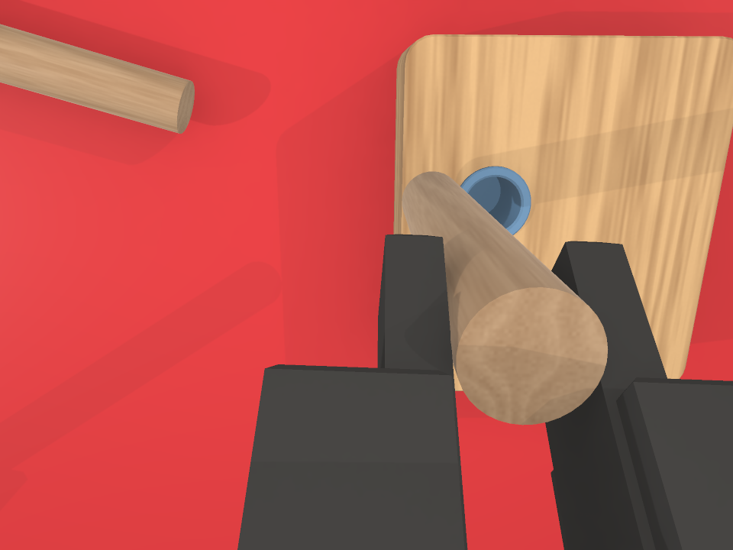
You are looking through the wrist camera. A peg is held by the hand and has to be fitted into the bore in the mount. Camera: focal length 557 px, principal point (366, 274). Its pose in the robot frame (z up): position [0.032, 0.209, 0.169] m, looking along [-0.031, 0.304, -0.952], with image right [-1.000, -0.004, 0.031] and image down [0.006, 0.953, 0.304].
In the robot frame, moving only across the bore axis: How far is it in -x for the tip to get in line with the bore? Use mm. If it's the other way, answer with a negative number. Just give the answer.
17
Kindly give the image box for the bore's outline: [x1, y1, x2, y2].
[465, 177, 521, 233]
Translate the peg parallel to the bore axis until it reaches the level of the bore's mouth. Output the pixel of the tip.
(427, 195)
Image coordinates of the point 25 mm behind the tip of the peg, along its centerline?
(445, 222)
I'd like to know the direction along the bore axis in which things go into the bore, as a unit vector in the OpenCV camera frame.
[-0.03, -0.30, 0.95]
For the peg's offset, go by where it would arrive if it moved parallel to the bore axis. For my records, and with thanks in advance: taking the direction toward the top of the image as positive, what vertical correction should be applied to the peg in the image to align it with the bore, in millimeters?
-3 mm
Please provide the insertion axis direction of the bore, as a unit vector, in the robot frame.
[0.00, 0.00, -1.00]
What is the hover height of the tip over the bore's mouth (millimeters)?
8
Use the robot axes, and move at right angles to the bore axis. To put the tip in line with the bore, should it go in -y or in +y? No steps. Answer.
+y
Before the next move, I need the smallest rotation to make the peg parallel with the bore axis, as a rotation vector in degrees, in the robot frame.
[0, -2, 0]
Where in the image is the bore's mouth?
(493, 205)
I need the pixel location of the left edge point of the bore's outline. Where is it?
(465, 205)
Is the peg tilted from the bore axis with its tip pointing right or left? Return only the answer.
Right
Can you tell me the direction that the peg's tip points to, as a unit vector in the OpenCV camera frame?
[0.00, -0.30, 0.95]
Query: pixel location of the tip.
(431, 201)
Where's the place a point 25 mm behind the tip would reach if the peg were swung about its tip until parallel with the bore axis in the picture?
(449, 223)
